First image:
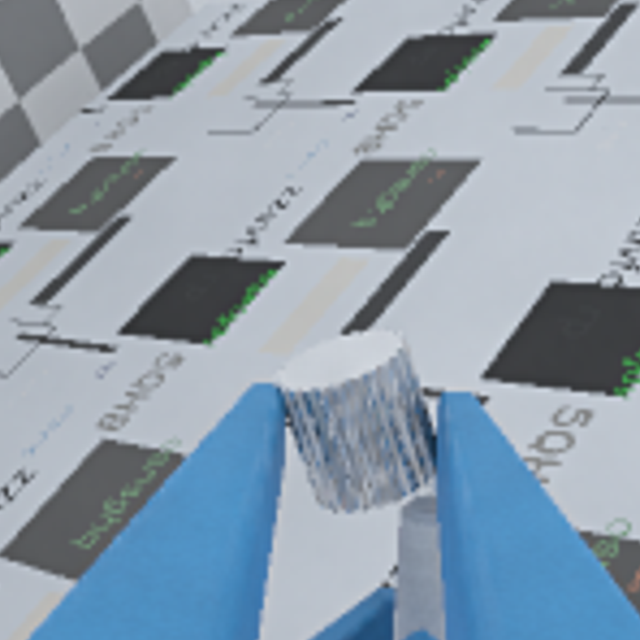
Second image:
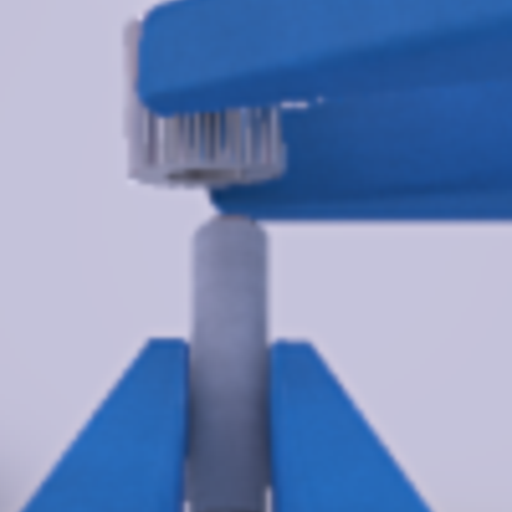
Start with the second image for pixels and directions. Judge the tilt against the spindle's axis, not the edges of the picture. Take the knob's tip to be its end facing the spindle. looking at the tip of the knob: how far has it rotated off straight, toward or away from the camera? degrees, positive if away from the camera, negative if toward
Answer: +20°
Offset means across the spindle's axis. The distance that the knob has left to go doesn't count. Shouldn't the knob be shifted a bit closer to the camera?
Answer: No
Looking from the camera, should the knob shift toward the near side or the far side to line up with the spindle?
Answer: Far side
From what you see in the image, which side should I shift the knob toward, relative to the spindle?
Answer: The right
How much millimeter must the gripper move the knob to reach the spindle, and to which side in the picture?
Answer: 2.9 mm to the right
